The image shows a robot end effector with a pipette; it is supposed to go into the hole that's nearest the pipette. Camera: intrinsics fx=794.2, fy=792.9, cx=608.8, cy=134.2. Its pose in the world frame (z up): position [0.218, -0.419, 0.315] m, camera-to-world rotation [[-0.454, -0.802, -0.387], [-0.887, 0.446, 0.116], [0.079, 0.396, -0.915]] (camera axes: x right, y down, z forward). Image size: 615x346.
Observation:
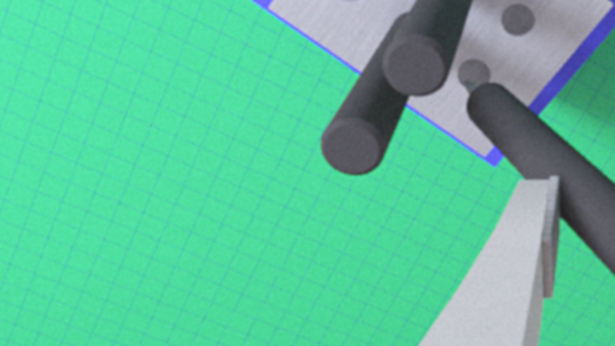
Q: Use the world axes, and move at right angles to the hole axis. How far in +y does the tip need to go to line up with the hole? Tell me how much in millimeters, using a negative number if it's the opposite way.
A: 0.4
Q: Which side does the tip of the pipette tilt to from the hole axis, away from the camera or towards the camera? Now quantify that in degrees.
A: 7.0 deg away
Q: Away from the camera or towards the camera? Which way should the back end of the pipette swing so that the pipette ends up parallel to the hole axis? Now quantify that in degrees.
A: 7.0 deg away
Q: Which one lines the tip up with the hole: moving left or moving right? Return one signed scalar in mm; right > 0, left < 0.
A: 1.8
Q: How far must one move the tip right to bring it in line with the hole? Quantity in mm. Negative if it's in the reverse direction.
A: 1.8
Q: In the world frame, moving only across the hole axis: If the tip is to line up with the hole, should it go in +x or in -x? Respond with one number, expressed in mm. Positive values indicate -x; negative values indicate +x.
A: 3.0
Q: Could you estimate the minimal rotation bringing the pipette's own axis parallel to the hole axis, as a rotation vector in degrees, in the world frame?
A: [-20, 10, 0]
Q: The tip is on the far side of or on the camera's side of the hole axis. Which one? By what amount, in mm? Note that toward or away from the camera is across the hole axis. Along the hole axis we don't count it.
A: 2.5 mm to the camera's side
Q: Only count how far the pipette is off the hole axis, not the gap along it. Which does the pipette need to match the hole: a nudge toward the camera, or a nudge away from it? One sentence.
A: It needs a nudge away from the camera.
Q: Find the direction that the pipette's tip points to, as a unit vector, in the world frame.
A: [0.17, 0.34, -0.92]
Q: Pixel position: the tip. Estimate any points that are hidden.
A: [465, 81]
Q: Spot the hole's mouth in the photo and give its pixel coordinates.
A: [474, 74]
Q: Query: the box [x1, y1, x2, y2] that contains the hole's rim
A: [457, 58, 490, 90]
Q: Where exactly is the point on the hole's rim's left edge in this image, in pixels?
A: [457, 70]
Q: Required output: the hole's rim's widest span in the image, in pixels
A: 34
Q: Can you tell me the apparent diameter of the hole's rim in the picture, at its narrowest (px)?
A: 31
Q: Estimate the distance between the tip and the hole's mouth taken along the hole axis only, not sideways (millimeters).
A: 13.6
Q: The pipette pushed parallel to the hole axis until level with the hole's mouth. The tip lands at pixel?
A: [469, 64]
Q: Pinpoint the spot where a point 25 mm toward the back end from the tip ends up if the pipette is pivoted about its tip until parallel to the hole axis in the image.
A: [455, 118]
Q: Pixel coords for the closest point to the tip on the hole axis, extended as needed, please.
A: [470, 92]
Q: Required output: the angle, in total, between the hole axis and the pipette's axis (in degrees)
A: 22.4
